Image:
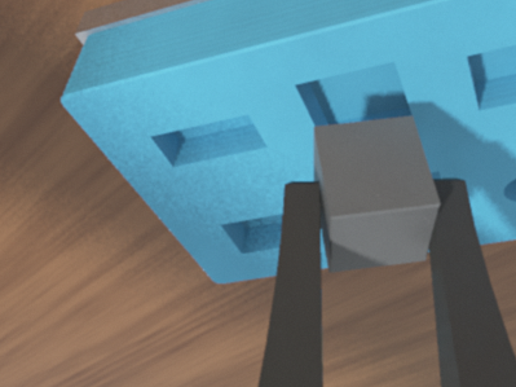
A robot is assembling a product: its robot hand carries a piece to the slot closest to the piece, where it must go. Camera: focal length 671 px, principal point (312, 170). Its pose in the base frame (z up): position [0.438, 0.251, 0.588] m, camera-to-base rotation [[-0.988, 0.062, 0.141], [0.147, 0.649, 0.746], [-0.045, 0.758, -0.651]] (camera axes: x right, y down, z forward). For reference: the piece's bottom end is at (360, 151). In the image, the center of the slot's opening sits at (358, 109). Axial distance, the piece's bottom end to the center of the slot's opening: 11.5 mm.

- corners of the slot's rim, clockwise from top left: (294, 84), (394, 61), (417, 132), (327, 151)
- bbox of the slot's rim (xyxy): [294, 61, 417, 151]
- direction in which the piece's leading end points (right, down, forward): [-0.14, -0.78, 0.60]
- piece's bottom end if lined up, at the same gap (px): (358, 147)
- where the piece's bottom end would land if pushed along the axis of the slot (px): (360, 114)
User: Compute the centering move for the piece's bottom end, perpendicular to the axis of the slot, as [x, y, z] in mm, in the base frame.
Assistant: [0.3, -1.5, 0.0]
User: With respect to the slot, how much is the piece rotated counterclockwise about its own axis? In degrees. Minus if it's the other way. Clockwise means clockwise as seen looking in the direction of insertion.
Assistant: -19
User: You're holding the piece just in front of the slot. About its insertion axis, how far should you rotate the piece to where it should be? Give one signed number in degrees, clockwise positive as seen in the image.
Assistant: -19°
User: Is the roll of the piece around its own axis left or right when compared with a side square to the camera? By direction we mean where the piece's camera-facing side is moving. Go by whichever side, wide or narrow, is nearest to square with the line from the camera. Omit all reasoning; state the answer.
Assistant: right
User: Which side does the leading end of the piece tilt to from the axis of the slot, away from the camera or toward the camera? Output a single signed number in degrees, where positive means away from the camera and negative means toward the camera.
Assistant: -4
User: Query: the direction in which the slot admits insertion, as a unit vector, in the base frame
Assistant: [0.00, 0.00, -1.00]
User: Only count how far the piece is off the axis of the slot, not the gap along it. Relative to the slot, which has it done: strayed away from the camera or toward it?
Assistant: away
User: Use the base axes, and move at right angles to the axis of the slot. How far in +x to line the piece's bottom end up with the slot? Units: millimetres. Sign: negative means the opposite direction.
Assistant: +0.3
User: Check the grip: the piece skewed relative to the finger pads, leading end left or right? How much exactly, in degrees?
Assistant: left, 8°
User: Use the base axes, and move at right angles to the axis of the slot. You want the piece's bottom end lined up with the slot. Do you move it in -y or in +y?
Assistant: -y
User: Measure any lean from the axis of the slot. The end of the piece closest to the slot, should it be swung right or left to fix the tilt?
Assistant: It should be swung right.
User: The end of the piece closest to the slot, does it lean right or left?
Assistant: It leans left.
